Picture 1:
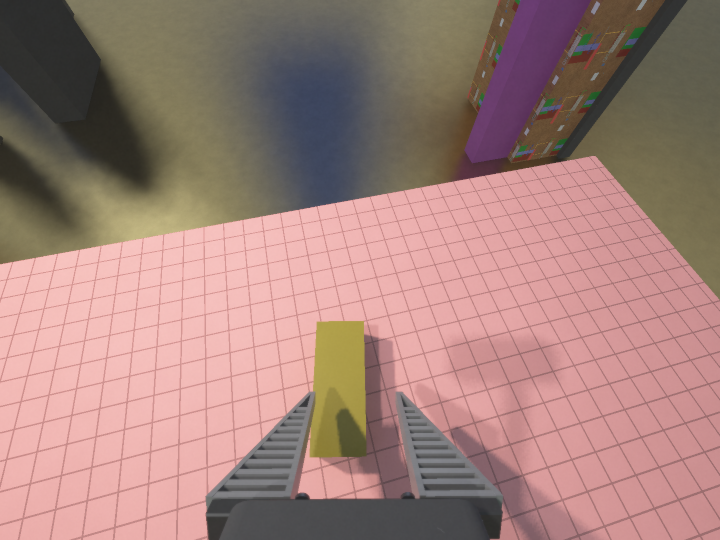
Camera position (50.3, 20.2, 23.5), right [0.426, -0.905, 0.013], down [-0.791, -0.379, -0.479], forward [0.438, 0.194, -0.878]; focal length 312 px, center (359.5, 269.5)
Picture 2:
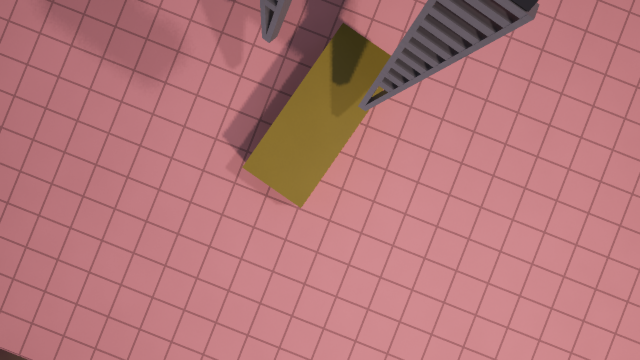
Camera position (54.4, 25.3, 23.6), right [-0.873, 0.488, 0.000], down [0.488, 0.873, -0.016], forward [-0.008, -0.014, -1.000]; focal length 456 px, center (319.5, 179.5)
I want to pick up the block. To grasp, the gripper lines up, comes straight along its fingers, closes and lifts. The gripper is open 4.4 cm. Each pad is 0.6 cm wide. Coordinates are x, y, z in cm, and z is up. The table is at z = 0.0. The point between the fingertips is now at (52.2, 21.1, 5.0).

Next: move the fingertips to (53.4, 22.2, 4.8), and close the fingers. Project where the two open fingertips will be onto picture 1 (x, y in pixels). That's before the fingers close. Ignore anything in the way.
(309, 367) and (385, 367)

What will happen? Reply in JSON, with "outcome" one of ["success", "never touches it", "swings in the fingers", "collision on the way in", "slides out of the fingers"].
{"outcome": "never touches it"}

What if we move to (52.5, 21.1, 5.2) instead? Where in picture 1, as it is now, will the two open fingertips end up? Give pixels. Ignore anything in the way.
(318, 390) and (398, 390)

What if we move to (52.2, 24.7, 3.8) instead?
(265, 371) and (337, 371)
